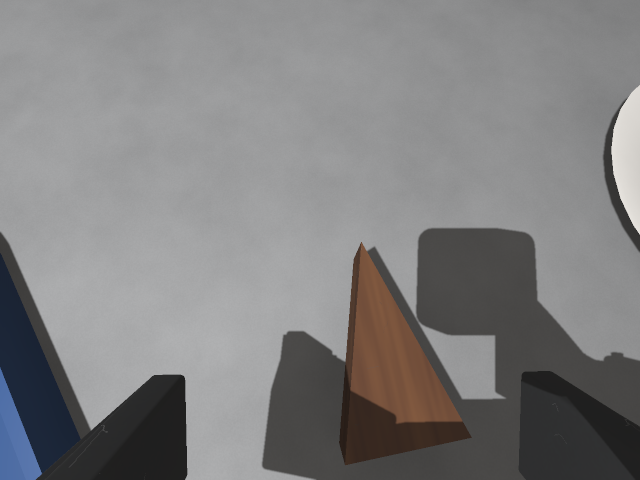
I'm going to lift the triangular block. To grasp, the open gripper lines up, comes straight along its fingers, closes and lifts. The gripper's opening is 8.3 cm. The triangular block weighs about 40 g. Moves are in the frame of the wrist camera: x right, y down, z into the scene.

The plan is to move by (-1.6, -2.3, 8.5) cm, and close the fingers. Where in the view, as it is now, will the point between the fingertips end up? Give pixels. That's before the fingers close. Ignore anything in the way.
(305, 286)

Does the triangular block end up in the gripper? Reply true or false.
false
